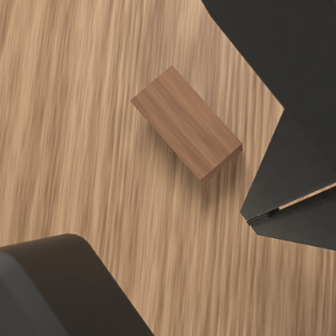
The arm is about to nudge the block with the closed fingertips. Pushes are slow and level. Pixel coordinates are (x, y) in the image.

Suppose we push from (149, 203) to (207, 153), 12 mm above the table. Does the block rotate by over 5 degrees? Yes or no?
Yes
